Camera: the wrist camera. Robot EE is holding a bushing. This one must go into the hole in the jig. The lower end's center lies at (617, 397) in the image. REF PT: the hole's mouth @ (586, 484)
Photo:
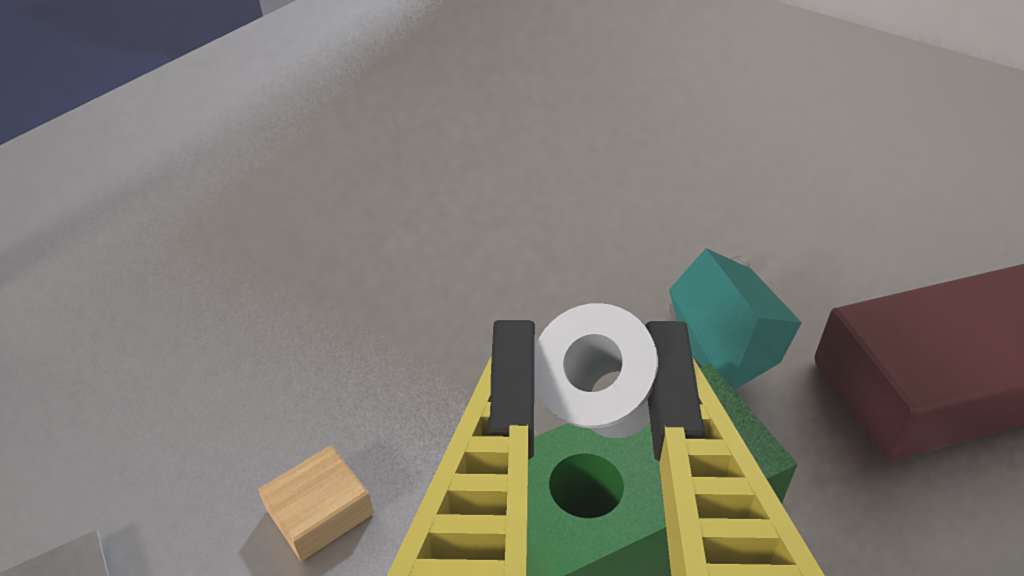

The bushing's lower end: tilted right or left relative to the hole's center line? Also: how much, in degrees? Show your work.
Lower end at (617, 397)
20 mm back along its center line: (595, 366)
If it were straight, that would be at (625, 325)
The difference has a component of 25.6 px left
At about 5.9 px/mm, that's 25.6 / 5.9 = 4.3 mm
Its upper end leans asin(4.3 / 20) = 12° that way, so its lower end points right
Answer: Right, 12°
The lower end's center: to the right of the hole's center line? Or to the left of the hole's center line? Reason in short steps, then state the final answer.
Lower end at (617, 397), hole at (586, 484)
Gap along the axis ≈ 28.8 mm
Pushed straight in, it lands at (606, 481)
Its miss has a component of 20.2 px right
Scale that way ≈ 4.72 px/mm
Offset = 20.2 / 4.72 = 4.3 mm
Answer: Right
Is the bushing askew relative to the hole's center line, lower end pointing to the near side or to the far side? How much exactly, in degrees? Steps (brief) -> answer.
Lower end at (617, 397)
20 mm back along its center line: (595, 366)
If it were straight, that would be at (625, 325)
The difference has a component of 35.8 px to the near side
At about 4.36 px/mm, that's 35.8 / 4.36 = 8.2 mm
Its upper end leans asin(8.2 / 20) = 24° that way, so its lower end points to the far side
Answer: Far side, 24°
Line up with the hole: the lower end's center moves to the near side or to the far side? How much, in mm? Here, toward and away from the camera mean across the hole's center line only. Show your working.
Lower end at (617, 397), hole at (586, 484)
Gap along the axis ≈ 28.8 mm
Pushed straight in, it lands at (606, 481)
Its miss has a component of 6.4 px to the far side
Scale that way ≈ 4.03 px/mm
Offset = 6.4 / 4.03 = 1.6 mm
Answer: Near side, 1.6 mm
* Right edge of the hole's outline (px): (623, 489)
